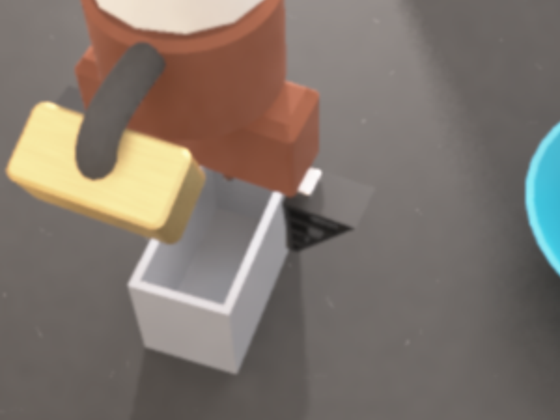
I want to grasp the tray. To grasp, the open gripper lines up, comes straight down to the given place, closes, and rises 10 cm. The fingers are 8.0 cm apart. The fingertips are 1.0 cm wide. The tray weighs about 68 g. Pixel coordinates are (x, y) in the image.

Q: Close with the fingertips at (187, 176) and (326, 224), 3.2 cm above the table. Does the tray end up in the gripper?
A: Yes
